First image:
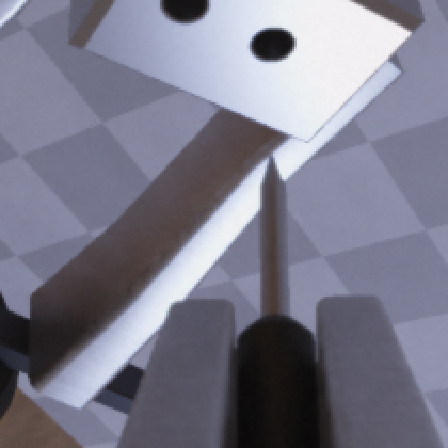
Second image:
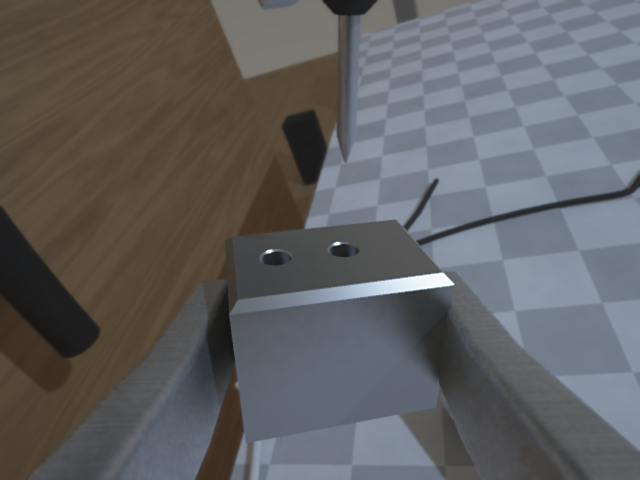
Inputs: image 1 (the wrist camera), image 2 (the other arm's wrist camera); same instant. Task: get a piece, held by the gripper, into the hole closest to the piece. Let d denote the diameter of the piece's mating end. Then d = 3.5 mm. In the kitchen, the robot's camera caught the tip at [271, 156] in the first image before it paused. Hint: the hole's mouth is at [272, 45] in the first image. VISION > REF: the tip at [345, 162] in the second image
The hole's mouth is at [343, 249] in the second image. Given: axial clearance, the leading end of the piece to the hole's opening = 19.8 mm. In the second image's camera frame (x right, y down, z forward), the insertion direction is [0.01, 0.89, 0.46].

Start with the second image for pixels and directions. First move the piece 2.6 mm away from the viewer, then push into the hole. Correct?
No. Tilt the piece's back end 6° away from the viewer, pivoting on its tip. Then make that move, and slide it straight in.
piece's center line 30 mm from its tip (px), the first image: [276, 364]
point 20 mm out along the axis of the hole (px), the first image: [286, 146]
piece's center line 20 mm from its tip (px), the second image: [348, 47]
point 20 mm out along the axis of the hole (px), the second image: [345, 157]
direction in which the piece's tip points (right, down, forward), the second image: [0.01, 0.84, 0.55]
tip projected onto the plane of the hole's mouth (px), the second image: [344, 255]
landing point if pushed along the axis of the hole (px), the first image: [259, 55]
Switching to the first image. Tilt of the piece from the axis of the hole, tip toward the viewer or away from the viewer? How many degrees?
toward, 4°
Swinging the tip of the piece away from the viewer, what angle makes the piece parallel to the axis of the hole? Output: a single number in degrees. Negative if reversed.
4
